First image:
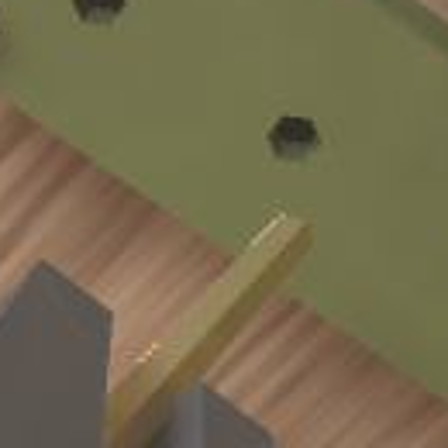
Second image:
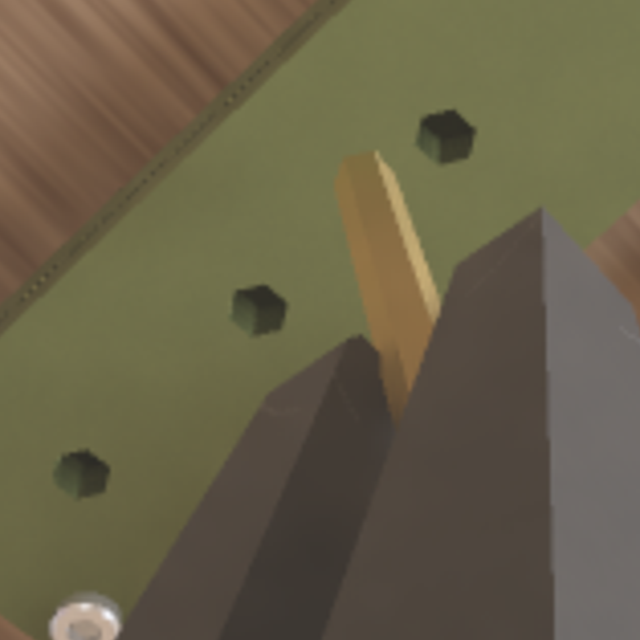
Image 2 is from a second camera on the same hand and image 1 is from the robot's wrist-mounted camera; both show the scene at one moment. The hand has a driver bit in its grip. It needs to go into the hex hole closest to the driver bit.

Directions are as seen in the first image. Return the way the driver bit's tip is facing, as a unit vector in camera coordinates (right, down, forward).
[0.24, -0.22, 0.95]
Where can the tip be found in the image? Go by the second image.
(363, 177)
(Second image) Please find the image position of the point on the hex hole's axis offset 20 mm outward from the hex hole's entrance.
(433, 237)
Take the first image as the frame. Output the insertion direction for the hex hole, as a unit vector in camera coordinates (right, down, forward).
[0.06, -0.37, 0.93]
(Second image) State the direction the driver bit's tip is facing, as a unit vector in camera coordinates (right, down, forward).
[-0.23, -0.20, 0.95]
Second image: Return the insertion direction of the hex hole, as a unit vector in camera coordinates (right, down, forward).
[-0.05, -0.36, 0.93]
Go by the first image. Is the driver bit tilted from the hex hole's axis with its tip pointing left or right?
right
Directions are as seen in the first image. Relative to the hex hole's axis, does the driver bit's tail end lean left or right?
left
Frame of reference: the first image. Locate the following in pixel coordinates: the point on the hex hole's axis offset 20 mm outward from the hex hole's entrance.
(280, 219)
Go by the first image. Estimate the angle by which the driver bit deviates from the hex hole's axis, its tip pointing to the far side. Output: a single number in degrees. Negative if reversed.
7
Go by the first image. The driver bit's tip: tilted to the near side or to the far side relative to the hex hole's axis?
far side
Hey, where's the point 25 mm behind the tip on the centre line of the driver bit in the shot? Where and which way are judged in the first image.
(218, 316)
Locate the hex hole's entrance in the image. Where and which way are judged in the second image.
(445, 137)
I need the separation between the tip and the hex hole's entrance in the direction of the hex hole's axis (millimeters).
10.1
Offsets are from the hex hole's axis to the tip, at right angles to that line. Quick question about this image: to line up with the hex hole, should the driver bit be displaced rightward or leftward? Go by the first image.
It should be displaced leftward.
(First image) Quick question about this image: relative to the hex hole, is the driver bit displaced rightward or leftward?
It's displaced rightward.
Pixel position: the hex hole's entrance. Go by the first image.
(294, 139)
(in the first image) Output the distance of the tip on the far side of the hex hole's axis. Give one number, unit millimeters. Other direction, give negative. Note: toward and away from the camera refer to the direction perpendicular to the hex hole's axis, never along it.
6.5
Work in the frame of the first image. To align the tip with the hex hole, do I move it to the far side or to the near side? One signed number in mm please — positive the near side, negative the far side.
6.5
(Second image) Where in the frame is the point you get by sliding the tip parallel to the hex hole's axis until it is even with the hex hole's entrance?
(373, 129)
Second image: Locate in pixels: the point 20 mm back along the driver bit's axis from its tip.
(384, 247)
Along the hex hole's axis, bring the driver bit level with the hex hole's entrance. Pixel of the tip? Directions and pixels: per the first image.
(296, 196)
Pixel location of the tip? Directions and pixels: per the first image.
(290, 237)
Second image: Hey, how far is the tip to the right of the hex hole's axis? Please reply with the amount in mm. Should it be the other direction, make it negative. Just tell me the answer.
-6.6
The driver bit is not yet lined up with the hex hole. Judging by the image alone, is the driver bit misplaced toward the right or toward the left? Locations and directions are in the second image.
Toward the left
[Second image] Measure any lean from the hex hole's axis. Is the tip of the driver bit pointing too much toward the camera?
No
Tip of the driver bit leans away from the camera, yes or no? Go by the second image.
Yes
